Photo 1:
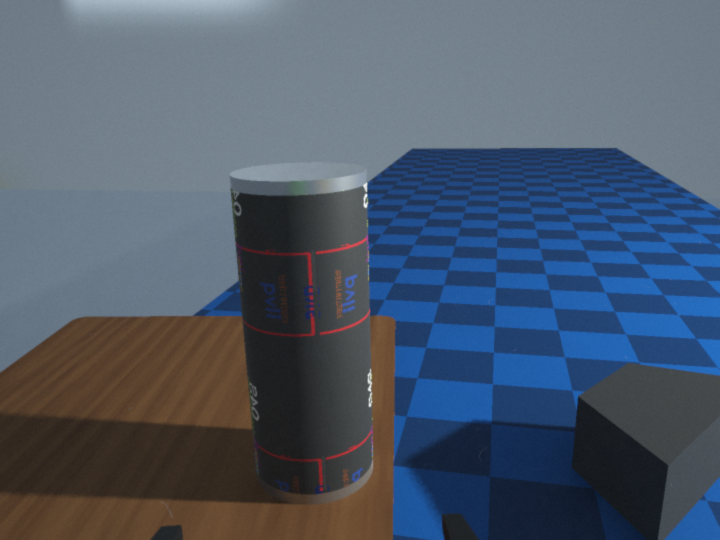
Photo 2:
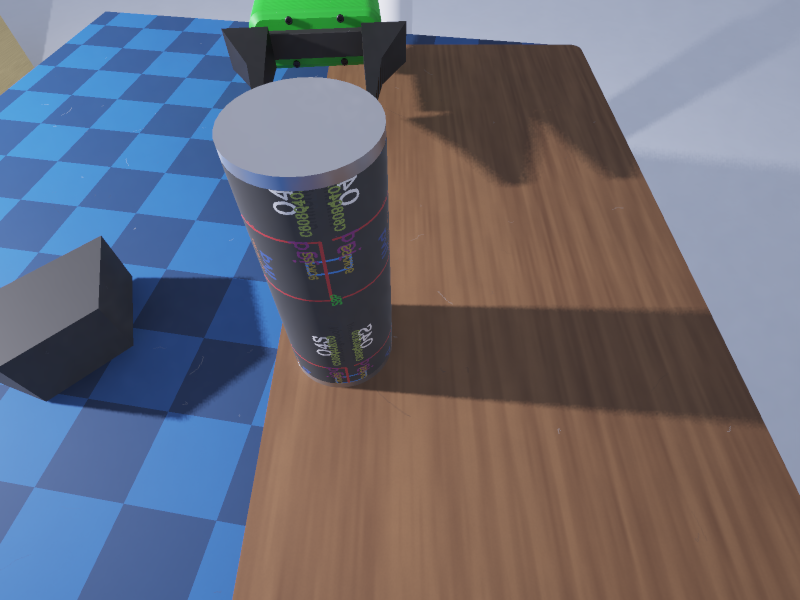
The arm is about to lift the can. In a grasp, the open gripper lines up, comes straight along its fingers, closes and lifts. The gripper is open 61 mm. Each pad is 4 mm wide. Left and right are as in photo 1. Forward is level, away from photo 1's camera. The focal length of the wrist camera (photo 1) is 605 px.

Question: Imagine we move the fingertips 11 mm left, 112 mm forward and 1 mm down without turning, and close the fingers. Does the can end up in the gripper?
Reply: Yes.

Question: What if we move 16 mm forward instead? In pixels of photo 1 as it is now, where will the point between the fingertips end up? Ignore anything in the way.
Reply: [317, 482]

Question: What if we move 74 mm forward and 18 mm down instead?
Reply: [330, 423]

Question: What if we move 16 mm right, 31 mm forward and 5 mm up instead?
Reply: [377, 431]
